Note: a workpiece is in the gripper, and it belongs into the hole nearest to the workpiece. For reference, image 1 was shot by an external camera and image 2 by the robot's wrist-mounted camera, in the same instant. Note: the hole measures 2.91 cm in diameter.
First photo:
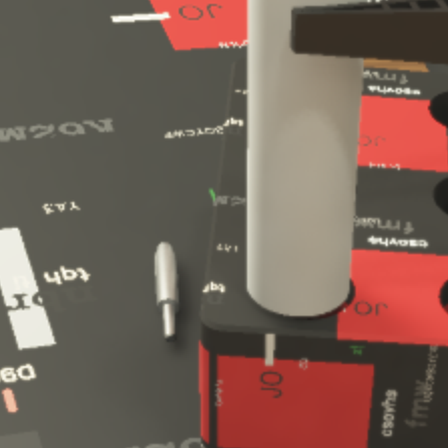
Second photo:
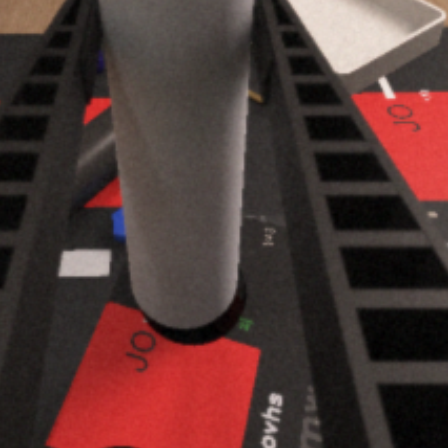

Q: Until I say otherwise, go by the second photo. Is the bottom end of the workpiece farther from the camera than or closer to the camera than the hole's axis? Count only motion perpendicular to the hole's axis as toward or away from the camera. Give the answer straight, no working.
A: farther

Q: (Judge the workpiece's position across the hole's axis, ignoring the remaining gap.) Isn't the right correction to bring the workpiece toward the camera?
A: Yes

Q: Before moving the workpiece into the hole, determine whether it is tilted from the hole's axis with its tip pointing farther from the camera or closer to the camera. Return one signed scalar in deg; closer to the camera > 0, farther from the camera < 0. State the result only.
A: 0.9

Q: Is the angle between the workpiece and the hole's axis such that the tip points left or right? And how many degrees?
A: 0.7 deg right

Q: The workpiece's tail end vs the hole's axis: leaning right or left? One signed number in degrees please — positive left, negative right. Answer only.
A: 0.7
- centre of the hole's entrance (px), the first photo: [303, 287]
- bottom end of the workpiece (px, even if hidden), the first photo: [298, 287]
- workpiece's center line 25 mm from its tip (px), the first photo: [300, 211]
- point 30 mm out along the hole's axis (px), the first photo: [308, 195]
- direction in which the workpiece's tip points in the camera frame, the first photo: [-0.11, 0.70, 0.71]
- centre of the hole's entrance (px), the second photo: [191, 289]
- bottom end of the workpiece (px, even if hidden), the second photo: [184, 277]
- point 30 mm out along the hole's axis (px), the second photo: [192, 218]
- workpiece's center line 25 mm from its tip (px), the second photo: [182, 217]
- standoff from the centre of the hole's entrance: 1.8 mm
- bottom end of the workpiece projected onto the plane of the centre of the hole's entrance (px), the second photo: [184, 281]
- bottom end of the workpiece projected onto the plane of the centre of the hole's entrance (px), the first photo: [297, 293]
